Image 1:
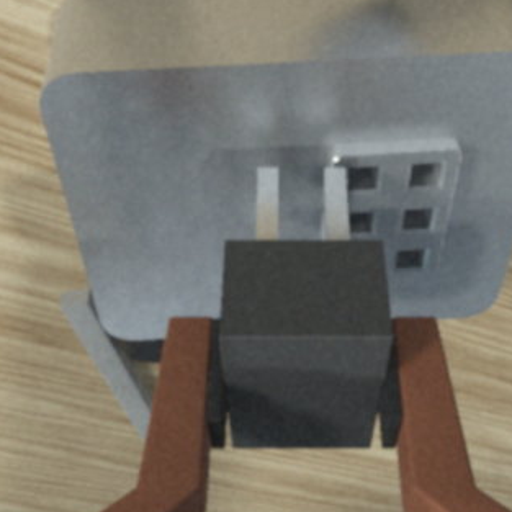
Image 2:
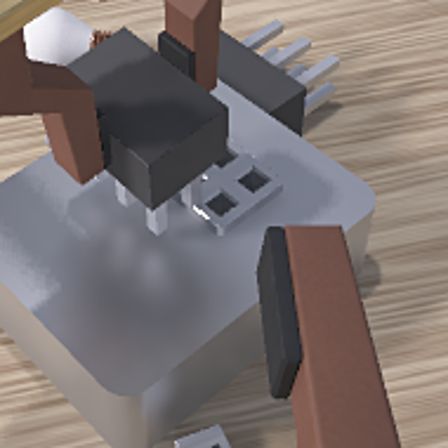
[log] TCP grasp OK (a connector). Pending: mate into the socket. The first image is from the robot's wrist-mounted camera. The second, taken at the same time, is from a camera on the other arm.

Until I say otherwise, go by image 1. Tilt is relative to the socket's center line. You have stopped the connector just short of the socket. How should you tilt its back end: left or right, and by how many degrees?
Right, 5°
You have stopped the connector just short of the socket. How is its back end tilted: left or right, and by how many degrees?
Left, 5°
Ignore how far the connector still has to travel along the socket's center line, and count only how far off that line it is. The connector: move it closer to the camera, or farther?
Farther
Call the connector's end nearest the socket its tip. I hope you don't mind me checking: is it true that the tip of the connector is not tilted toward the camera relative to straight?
No
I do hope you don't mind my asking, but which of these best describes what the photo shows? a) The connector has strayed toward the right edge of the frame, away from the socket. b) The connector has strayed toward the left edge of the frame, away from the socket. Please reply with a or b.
b
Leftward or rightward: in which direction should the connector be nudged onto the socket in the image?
Rightward
